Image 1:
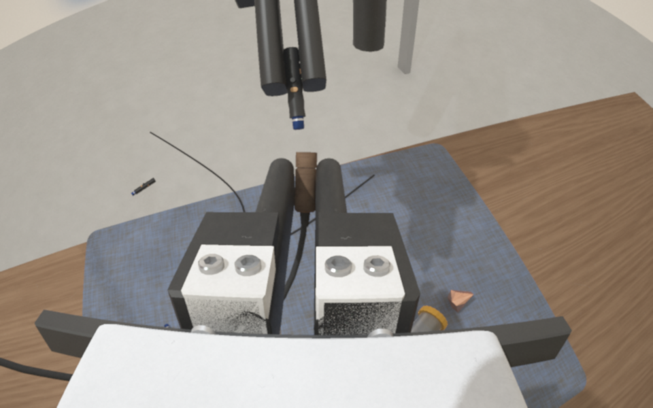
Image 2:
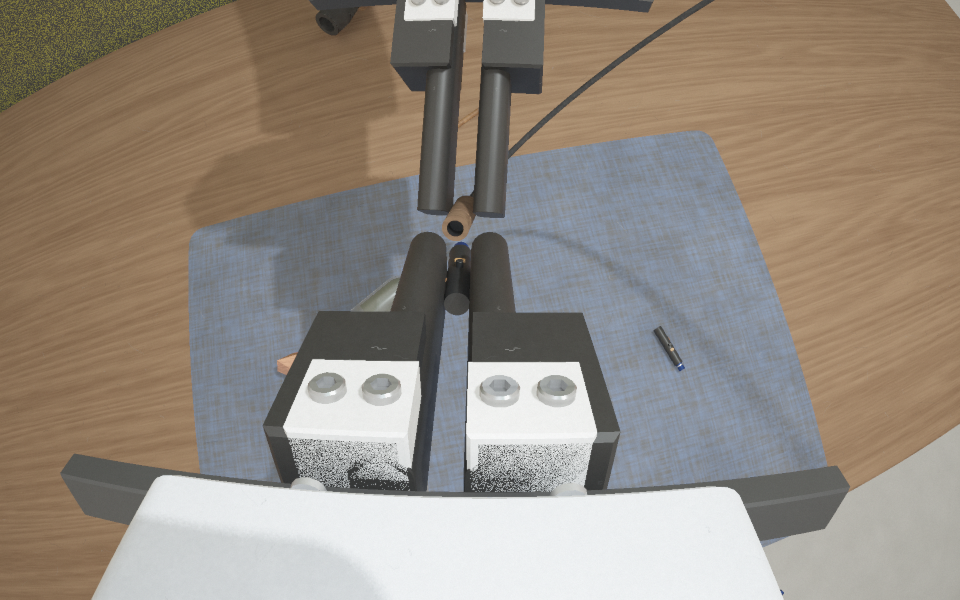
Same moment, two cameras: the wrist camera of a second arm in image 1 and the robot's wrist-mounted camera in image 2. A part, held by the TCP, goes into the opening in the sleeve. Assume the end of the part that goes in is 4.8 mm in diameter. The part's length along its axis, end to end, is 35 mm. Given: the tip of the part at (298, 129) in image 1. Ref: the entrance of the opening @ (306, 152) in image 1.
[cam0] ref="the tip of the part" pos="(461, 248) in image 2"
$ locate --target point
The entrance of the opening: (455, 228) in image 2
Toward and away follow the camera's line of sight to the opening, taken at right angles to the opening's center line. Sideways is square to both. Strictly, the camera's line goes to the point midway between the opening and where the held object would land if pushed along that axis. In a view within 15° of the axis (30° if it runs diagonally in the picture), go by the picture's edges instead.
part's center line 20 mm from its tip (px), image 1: (294, 82)
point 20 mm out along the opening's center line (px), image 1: (308, 103)
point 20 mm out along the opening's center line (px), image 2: (443, 252)
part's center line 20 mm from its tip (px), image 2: (458, 277)
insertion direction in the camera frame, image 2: [0.14, -0.46, 0.88]
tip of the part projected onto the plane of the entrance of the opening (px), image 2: (466, 237)
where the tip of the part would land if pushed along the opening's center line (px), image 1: (298, 152)
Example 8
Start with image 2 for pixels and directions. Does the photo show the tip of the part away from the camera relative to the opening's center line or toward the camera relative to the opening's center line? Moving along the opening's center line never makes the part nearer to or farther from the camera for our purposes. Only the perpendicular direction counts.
away
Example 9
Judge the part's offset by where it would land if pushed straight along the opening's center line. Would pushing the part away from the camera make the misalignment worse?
Yes
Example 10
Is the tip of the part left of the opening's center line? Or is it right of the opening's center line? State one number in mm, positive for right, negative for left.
4.4
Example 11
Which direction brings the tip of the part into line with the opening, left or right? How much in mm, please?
left, 4.4 mm
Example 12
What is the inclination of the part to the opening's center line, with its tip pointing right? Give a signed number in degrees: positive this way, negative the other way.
-7
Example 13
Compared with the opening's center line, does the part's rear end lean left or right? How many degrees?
right, 7°
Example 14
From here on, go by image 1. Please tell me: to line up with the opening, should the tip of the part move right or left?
right
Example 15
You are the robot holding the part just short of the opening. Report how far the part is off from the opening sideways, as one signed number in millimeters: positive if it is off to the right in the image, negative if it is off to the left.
-3.4 mm
